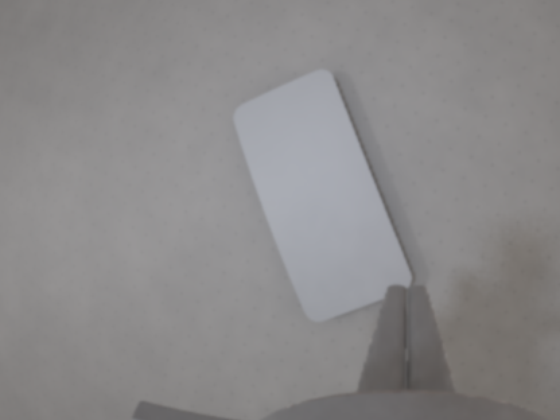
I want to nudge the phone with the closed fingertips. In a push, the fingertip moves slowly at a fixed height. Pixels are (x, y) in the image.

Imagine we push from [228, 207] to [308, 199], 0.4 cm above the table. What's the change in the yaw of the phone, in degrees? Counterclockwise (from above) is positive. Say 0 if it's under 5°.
0
